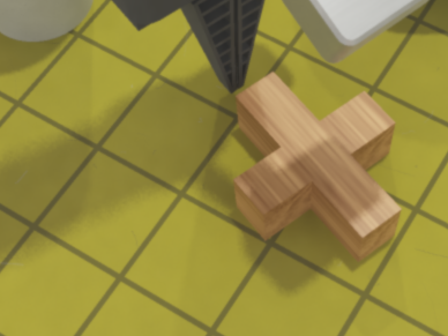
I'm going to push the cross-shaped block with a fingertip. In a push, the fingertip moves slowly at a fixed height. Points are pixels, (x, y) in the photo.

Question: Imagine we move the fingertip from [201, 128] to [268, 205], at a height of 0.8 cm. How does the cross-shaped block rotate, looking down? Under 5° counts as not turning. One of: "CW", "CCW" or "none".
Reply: CCW
